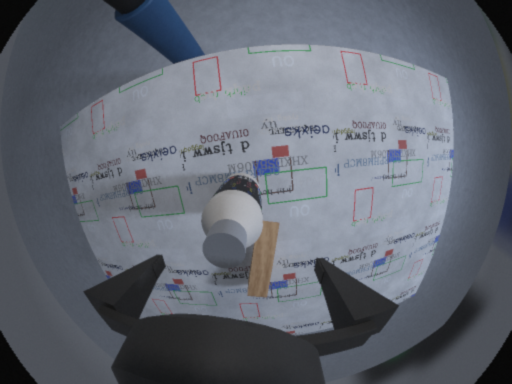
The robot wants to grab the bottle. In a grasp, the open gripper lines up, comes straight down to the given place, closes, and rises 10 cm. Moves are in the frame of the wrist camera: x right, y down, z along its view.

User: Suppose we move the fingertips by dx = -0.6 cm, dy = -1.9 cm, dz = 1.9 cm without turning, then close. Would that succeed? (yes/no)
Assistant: yes

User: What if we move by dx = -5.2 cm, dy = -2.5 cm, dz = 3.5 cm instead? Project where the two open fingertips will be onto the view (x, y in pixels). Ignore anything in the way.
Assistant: (134, 217) and (242, 221)

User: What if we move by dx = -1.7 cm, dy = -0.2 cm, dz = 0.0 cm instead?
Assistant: (145, 255) and (291, 263)

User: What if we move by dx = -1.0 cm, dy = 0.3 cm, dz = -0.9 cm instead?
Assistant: (147, 266) and (303, 274)

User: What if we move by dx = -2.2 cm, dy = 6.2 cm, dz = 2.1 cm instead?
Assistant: (164, 306) and (276, 316)

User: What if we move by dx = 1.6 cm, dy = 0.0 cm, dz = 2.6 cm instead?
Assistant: (194, 251) and (323, 250)

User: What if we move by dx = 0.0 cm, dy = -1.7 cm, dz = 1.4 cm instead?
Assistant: (170, 234) and (310, 236)

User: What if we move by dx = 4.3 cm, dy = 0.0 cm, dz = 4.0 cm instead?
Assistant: (228, 248) and (343, 244)

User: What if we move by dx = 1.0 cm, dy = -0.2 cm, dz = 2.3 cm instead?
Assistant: (186, 250) and (317, 250)
